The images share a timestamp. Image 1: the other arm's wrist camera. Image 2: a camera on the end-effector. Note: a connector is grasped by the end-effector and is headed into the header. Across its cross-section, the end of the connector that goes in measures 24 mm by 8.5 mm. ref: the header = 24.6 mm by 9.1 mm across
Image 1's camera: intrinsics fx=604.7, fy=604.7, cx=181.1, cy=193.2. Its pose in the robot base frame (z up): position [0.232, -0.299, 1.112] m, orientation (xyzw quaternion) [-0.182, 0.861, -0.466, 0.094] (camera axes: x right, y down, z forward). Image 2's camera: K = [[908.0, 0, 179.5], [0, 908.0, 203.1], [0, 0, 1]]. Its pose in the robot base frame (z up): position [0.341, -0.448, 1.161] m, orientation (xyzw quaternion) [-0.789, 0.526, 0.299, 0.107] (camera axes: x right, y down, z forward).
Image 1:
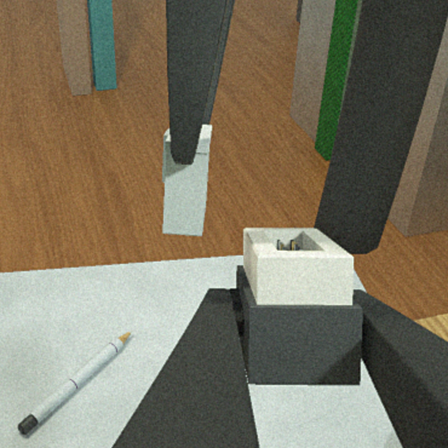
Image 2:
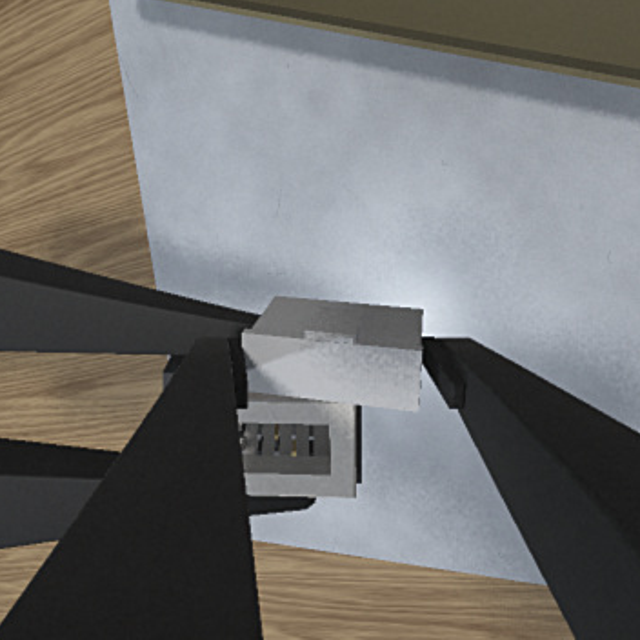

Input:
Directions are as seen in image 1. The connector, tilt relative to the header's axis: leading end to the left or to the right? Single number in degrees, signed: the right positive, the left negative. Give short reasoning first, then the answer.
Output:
Leading end at [185, 218]
10 mm back along its center line: [188, 177]
If it were straight, that would be at [186, 176]
The difference has a component of 2.7 px to the right
At about 4.3 px/mm, that's 2.7 / 4.3 = 0.6 mm
Its back end leans asin(0.6 / 10) = 3° that way, so its leading end points to the left
Answer: -3
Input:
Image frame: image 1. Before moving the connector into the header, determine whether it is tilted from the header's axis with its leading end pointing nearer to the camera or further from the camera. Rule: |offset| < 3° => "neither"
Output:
Further
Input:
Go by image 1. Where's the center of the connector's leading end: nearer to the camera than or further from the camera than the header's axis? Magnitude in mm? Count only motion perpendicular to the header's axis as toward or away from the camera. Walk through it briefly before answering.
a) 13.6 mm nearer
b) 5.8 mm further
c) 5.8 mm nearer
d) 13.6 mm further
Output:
Image 1: leading end at [185, 218], header at [291, 239]
Image 2: leading end at [346, 326], header at [258, 448]
Let g be the gap along the axis, d the offset away from image 1's camera, and s the offset to the right in image 1
s ≈ -23.3 mm
In image 1 it looks 4.1 mm out along the axis: 0.99 g + 0.17 d + 0.02 s = 4.1
In image 2 it looks 11.7 mm across the axis (right is positive): 1.0 d + 0.08 s = 11.7
Solving: g = 2.3 mm, d = 13.6 mm
Answer: d
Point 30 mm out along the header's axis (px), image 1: [294, 95]
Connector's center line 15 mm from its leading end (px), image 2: [333, 358]
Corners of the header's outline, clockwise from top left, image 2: [187, 421], [330, 424], [331, 475], [188, 471]
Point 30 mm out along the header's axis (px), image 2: [247, 534]
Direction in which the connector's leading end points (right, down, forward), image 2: [0.30, -0.19, 0.93]
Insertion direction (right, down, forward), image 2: [0.14, -0.14, 0.98]
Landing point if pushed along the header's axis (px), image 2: [346, 322]
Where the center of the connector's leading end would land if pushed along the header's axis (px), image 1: [185, 228]
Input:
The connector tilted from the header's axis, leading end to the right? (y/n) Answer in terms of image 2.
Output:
Yes
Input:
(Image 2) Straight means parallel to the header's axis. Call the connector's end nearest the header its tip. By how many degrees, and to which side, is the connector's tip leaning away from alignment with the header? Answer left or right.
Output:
10 degrees, right
